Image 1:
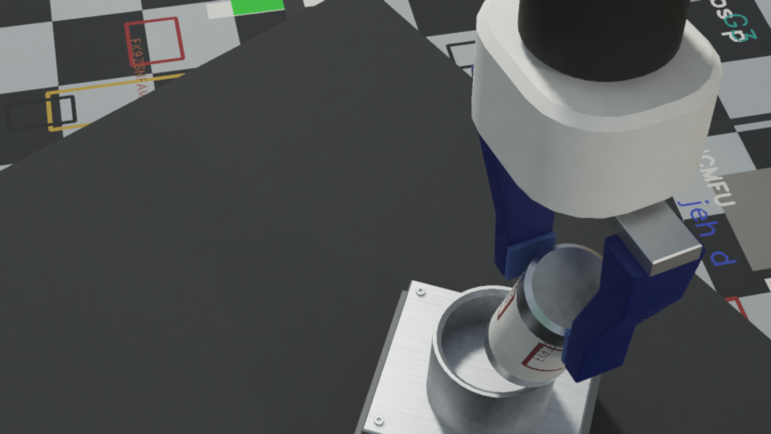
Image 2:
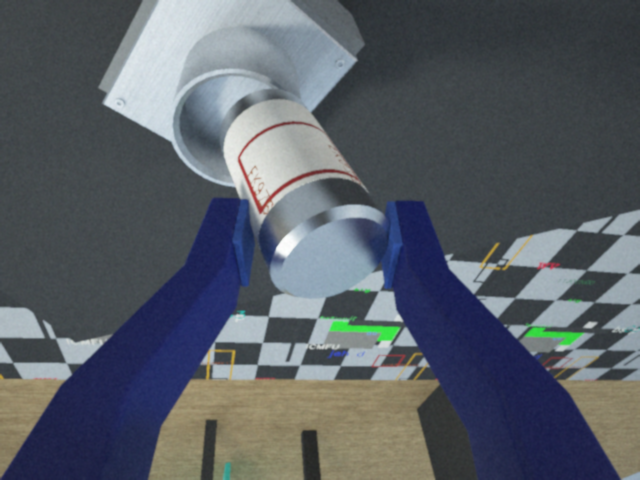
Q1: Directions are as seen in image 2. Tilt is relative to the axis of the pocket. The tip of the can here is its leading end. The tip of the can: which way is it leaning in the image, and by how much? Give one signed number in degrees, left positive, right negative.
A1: 15°
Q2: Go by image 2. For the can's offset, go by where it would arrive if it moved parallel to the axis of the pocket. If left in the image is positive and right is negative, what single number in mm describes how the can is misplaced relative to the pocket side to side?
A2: -9.3 mm
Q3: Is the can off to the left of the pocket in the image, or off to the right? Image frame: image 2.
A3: It's off to the right.
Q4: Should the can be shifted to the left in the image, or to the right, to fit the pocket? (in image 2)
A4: It should be shifted to the left.
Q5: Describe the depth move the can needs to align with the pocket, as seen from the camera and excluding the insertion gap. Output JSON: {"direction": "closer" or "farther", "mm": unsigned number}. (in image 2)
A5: {"direction": "farther", "mm": 6.8}
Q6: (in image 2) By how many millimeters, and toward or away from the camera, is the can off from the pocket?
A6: 6.8 mm toward the camera.
